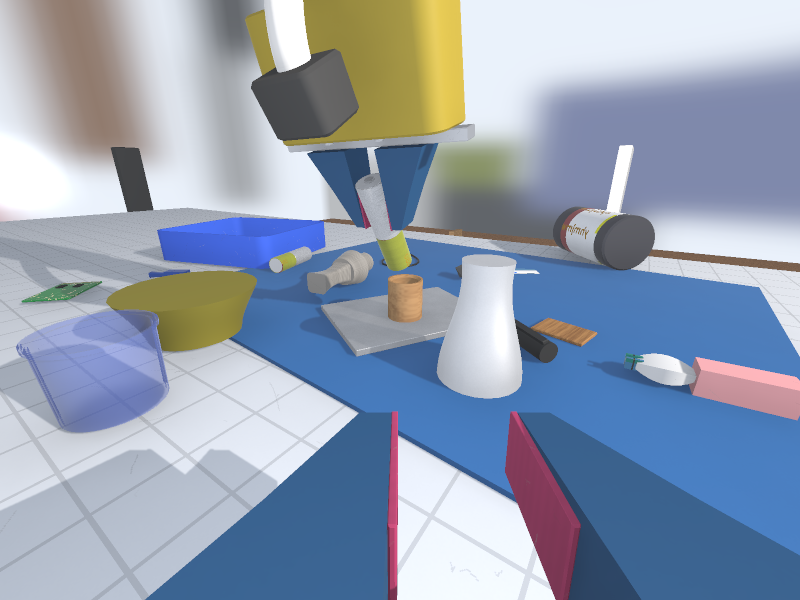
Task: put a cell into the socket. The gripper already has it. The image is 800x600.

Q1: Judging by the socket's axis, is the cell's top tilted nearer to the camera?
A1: yes
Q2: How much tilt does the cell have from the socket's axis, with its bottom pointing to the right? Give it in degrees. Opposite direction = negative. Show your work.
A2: Bottom at [399, 262]
50 mm back along its center line: [377, 202]
If it were straight, that would be at [399, 189]
The difference has a component of 21.0 px to the left
At about 1.55 px/mm, that's 21.0 / 1.55 = 13.5 mm
Its top leans asin(13.5 / 50) = 16° that way, so its bottom points to the right
Answer: 16
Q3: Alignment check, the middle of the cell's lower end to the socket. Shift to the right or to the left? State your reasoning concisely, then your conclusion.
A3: Bottom at [399, 262], socket at [405, 278]
Gap along the axis ≈ 13.2 mm
Pushed straight in, it lands at [399, 280]
Its miss has a component of 5.7 px to the left
Scale that way ≈ 1.36 px/mm
Offset = 5.7 / 1.36 = 4.2 mm
Answer: right
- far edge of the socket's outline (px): [405, 275]
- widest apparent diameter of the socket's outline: 27 px
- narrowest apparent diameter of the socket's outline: 8 px
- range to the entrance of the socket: 25.7 cm
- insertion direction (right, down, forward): [0.00, 0.94, 0.34]
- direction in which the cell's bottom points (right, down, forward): [0.27, 0.66, 0.70]
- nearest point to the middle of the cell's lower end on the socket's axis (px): [405, 261]
